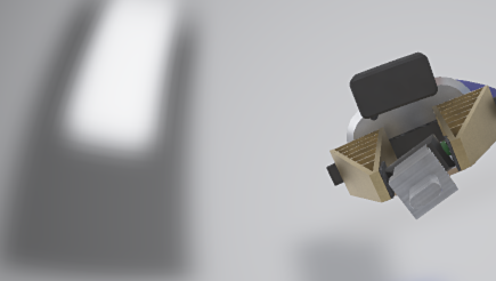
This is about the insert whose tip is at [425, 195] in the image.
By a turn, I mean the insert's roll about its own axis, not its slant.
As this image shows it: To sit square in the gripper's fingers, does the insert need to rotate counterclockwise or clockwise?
Clockwise
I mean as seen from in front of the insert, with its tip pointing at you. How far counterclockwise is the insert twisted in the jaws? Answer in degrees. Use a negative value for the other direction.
14
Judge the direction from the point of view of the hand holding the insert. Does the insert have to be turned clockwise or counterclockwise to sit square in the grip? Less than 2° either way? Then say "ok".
Counterclockwise
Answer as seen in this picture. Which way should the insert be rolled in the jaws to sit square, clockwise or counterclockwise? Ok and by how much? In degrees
14° clockwise
